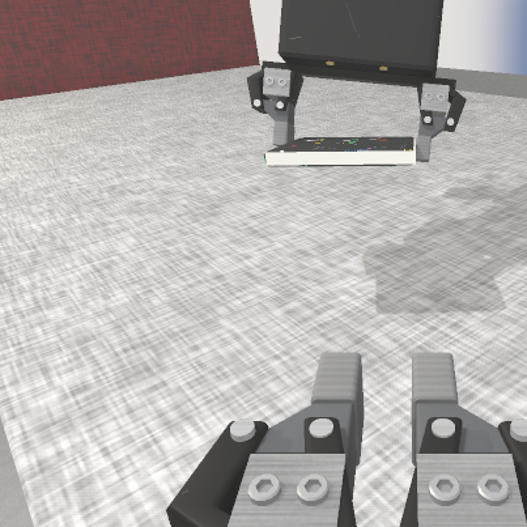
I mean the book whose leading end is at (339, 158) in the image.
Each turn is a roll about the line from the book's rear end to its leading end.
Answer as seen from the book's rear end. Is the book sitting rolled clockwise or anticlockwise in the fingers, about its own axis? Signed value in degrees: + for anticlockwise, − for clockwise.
-6
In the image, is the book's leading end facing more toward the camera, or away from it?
Toward
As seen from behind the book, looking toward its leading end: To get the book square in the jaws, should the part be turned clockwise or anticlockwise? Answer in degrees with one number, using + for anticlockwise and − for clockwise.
6
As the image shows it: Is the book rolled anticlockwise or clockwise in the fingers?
Anticlockwise
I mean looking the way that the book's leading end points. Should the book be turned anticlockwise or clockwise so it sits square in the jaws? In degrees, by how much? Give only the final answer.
Anticlockwise, 6 degrees
